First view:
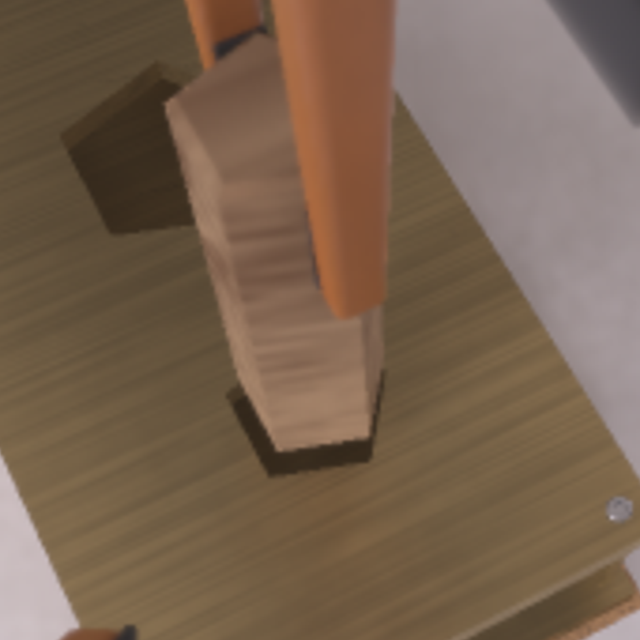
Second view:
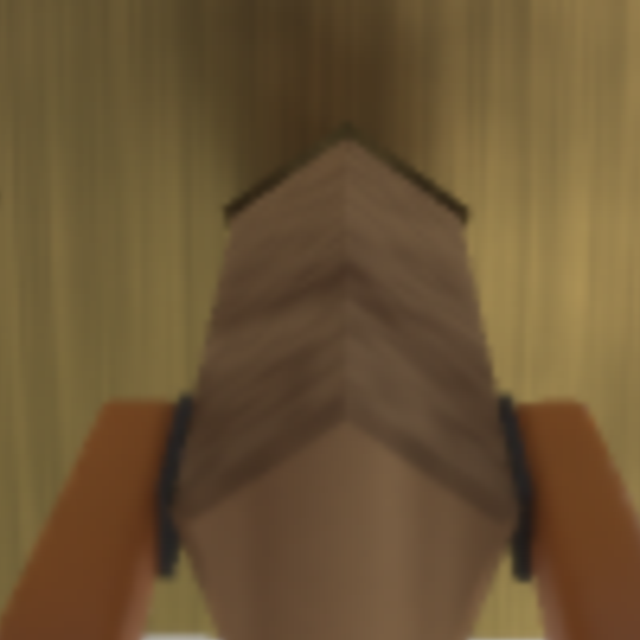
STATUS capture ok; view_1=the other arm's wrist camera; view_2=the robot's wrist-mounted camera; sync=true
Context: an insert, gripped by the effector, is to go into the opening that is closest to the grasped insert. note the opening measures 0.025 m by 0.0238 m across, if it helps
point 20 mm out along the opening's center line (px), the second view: [346, 312]
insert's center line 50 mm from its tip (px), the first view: [287, 211]
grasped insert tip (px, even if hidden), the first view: [315, 390]
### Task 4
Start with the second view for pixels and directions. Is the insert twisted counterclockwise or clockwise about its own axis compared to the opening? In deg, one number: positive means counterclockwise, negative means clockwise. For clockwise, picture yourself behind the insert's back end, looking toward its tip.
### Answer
0
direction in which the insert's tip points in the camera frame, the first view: [-0.05, 0.38, 0.92]
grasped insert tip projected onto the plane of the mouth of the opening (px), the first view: [317, 402]
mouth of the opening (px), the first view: [310, 406]
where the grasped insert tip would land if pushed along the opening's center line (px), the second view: [346, 237]
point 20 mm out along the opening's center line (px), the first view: [300, 347]
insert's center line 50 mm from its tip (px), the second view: [345, 448]
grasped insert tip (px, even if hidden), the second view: [346, 249]
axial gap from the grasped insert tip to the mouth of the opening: 4.4 mm
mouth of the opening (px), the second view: [346, 249]
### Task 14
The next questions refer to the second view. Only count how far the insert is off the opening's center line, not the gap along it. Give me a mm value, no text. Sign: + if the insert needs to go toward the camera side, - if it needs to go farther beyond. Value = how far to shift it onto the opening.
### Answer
-1.2
